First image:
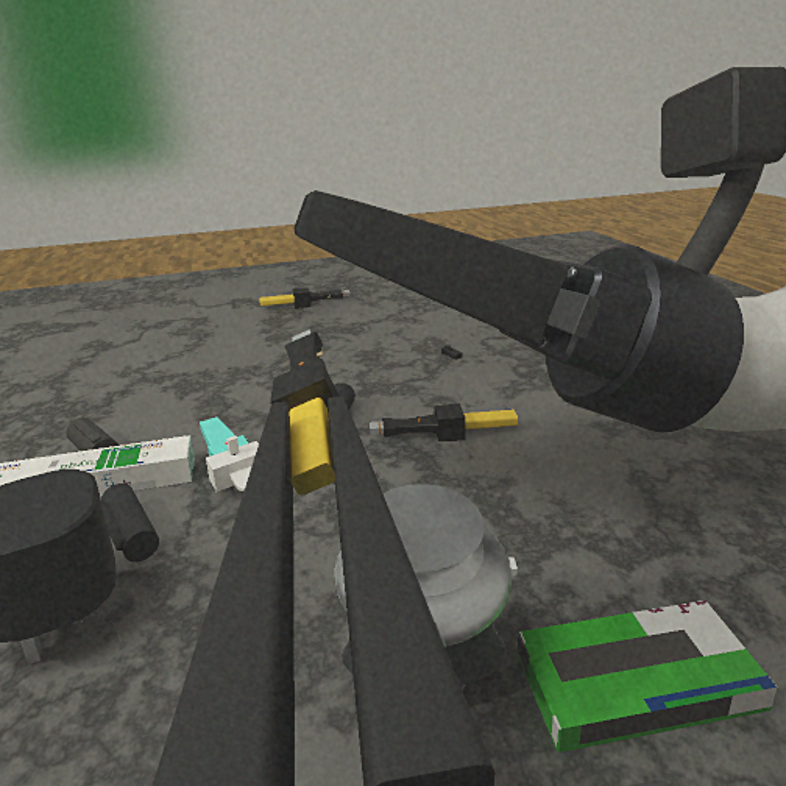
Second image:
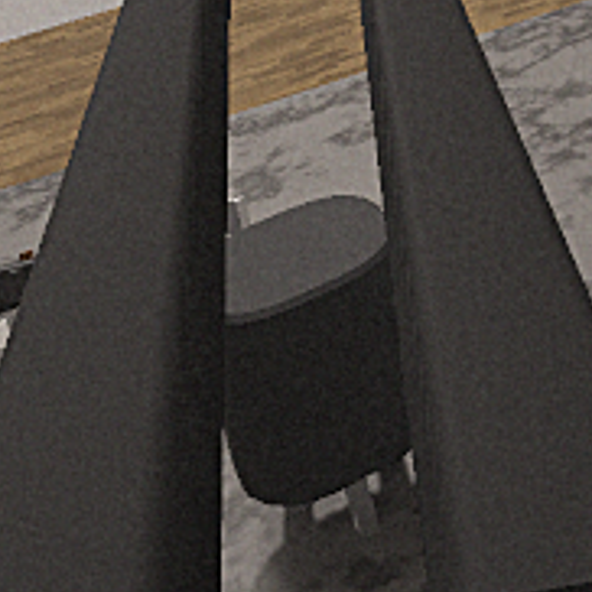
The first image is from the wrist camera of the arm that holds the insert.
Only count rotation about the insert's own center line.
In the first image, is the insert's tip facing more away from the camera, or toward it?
Away

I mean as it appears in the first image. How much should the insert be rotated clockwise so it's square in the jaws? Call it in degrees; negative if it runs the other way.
20
